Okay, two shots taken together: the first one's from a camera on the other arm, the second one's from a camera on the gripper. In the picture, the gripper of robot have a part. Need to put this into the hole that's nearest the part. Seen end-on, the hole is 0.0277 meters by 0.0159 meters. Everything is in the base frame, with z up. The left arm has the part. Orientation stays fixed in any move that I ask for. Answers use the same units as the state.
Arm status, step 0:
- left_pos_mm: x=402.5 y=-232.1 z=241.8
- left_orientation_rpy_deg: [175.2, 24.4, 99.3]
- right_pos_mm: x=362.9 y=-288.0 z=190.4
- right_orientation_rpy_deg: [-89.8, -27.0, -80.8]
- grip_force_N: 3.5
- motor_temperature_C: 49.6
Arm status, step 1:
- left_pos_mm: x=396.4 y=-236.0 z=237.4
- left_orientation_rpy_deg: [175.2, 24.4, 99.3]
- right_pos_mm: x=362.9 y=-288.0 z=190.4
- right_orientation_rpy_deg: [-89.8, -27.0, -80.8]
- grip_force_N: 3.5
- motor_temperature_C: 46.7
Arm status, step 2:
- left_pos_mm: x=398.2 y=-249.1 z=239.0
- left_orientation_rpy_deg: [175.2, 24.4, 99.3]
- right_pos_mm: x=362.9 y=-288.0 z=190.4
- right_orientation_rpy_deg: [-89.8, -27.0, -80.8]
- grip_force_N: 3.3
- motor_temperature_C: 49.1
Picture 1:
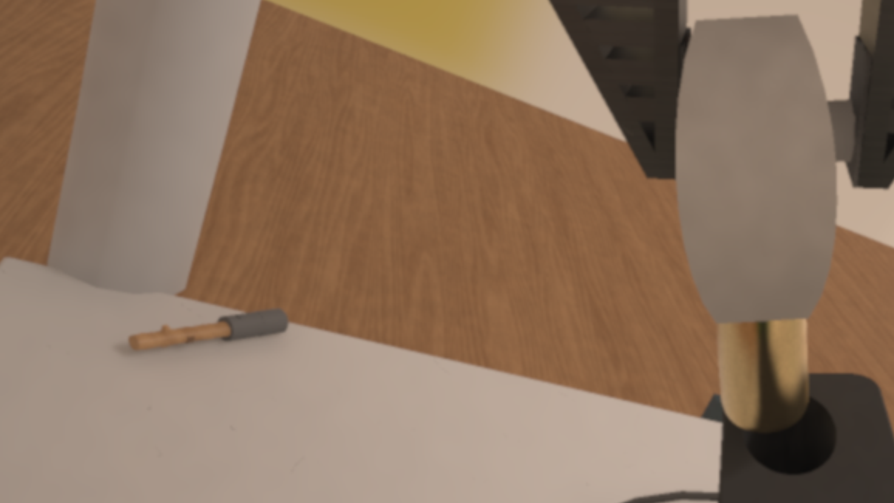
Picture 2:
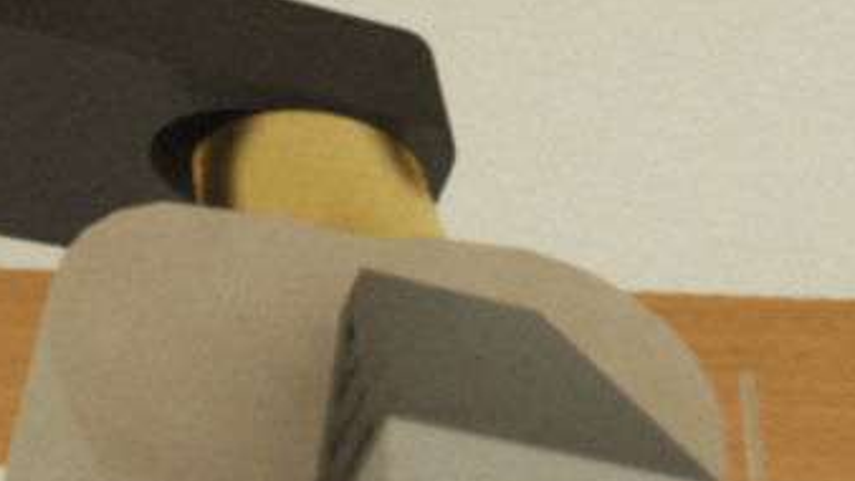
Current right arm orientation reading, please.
[-89.8, -27.0, -80.8]
